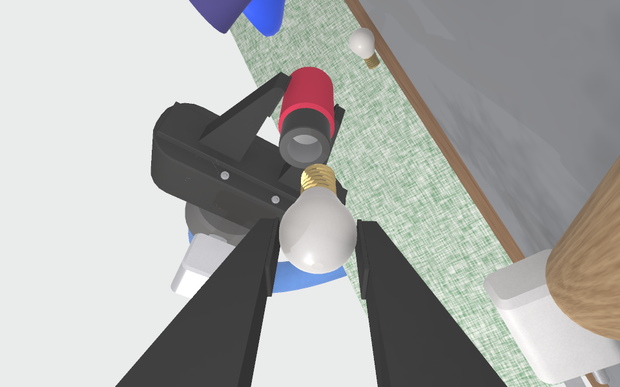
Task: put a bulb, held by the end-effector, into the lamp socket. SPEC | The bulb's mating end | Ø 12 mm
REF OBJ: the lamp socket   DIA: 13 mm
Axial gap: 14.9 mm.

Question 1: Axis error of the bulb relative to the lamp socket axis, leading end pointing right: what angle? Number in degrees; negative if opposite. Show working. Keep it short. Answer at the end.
Leading end at (318, 176)
30 mm back along its center line: (317, 245)
If it were straight, that would be at (316, 246)
The difference has a component of 0.8 px right
At about 3.56 px/mm, that's 0.8 / 3.56 = 0.2 mm
Its tail end leans asin(0.2 / 30) = 0° that way
So: 0
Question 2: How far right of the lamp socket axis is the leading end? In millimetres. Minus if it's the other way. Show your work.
Leading end at (318, 176), lamp socket at (304, 149)
Gap along the axis ≈ 14.9 mm
Pushed straight in, it lands at (319, 150)
Its miss has a component of 14.4 px right
Scale that way ≈ 2.65 px/mm
Offset = 14.4 / 2.65 = 5.4 mm
So: 5.4
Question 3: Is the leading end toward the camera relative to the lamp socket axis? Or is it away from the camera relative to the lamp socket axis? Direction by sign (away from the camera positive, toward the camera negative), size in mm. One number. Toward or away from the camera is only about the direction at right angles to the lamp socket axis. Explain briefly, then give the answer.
Leading end at (318, 176), lamp socket at (304, 149)
Gap along the axis ≈ 14.9 mm
Pushed straight in, it lands at (319, 150)
Its miss has a component of 0.5 px away from the camera
Scale that way ≈ 2.13 px/mm
Offset = 0.5 / 2.13 = 0.2 mm
So: 0.2
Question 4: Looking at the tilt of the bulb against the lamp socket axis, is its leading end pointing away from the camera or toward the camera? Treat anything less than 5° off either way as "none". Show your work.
If it were straight, the bulb would be seen about 41° from end-on
It's seen about 40° from end-on
Its tail end leans 41 - 40 = 1° toward the camera, so its leading end points away from the camera
So: none
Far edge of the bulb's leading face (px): (317, 188)
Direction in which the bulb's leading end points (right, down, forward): [0.03, -0.68, 0.73]
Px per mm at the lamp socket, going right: 2.7
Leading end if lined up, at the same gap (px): (302, 175)
